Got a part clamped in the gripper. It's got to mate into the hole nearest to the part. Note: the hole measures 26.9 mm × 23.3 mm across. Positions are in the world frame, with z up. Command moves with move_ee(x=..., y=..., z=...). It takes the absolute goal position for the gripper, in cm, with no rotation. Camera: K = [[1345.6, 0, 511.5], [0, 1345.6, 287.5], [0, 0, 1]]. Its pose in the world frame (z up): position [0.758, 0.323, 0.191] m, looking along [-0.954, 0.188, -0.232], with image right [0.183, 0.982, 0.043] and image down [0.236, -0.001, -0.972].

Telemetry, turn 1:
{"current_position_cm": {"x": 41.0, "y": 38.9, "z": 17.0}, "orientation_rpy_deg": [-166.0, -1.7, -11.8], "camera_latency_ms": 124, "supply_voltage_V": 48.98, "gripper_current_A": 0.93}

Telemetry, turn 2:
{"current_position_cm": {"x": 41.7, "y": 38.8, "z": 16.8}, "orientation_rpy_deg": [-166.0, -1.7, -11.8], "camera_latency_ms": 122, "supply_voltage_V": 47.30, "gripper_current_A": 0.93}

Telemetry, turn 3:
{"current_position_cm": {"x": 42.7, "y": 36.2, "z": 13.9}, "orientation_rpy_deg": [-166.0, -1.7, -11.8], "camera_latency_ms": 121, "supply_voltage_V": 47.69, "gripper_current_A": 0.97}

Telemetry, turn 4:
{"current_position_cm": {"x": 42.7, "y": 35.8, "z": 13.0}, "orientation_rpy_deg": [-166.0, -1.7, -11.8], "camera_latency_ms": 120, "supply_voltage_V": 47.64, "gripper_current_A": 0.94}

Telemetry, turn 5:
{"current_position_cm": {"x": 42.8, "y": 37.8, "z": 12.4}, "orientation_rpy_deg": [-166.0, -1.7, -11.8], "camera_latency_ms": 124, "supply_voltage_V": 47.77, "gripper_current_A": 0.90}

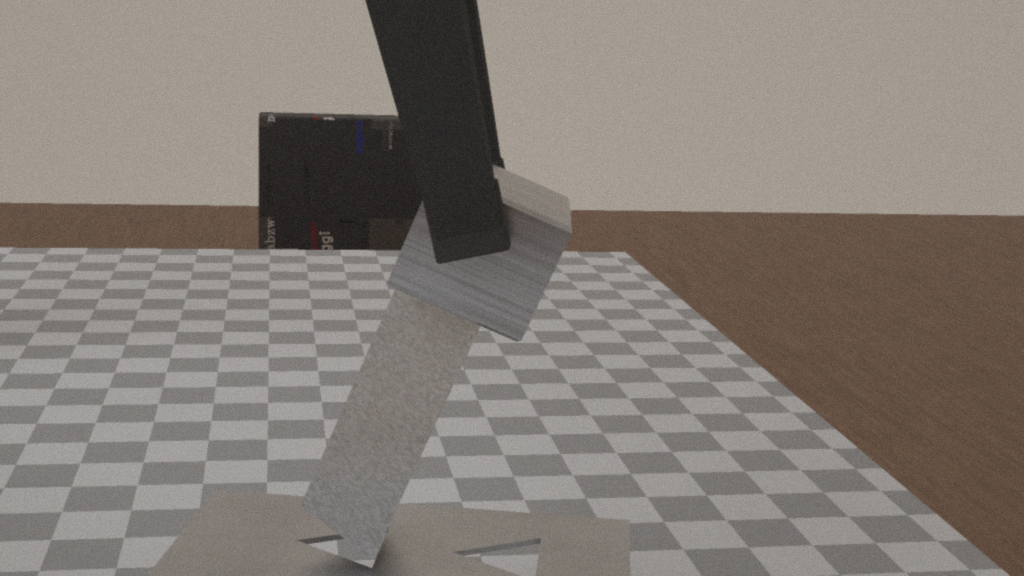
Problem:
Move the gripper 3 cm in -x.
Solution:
move_ee(x=39.8, y=37.8, z=12.4)
